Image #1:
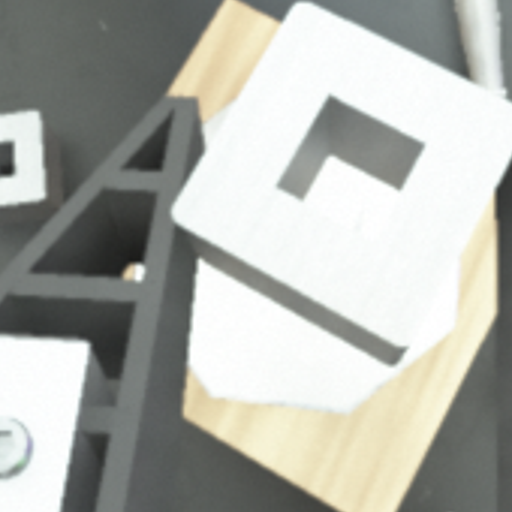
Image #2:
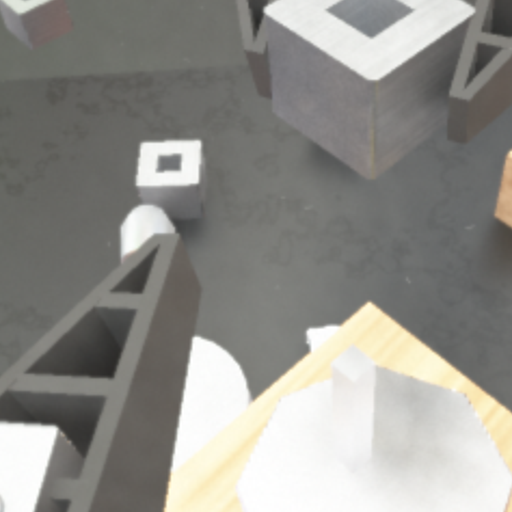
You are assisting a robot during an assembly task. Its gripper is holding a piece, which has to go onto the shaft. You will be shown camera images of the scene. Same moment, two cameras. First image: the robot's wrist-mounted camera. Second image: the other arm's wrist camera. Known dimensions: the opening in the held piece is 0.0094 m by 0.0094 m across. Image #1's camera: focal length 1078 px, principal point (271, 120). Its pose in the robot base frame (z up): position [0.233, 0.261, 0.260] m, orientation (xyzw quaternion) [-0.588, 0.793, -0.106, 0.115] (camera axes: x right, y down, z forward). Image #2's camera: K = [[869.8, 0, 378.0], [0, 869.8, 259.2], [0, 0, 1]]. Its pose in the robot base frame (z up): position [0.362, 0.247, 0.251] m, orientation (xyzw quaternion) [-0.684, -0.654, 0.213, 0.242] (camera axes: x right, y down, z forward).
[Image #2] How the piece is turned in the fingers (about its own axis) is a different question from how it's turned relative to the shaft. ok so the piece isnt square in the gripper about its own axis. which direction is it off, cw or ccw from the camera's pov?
cw

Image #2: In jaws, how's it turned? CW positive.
+26°

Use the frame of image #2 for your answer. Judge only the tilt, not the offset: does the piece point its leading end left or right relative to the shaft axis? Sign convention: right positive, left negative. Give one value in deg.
0

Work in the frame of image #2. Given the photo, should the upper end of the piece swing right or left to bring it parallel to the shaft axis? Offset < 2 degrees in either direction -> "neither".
neither

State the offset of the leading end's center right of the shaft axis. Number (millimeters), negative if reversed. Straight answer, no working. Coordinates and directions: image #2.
2.1

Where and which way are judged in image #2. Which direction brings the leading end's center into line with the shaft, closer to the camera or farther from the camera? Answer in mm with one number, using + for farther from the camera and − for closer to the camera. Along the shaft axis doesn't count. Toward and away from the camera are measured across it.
-13.2

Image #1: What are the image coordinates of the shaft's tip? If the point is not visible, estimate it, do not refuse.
(336, 214)

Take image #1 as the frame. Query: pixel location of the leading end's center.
(348, 217)

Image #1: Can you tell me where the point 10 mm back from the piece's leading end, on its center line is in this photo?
(349, 193)

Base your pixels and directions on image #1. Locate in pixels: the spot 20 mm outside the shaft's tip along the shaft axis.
(336, 182)

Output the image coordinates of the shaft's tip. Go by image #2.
(353, 362)

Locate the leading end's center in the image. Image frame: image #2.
(367, 111)

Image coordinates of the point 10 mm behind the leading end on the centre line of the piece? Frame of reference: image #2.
(368, 63)

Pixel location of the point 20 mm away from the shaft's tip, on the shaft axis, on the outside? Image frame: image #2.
(353, 308)

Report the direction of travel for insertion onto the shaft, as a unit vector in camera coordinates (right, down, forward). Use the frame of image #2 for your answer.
[-0.02, 0.61, 0.79]

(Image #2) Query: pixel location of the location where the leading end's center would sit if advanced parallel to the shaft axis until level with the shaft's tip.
(363, 310)

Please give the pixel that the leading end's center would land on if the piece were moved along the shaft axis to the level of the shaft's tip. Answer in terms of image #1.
(344, 300)

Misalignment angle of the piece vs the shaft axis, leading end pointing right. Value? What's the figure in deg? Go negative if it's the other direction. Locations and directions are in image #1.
0

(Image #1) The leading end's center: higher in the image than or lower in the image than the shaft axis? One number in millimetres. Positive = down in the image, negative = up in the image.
13.4

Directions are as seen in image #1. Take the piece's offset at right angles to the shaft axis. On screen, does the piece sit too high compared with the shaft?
No
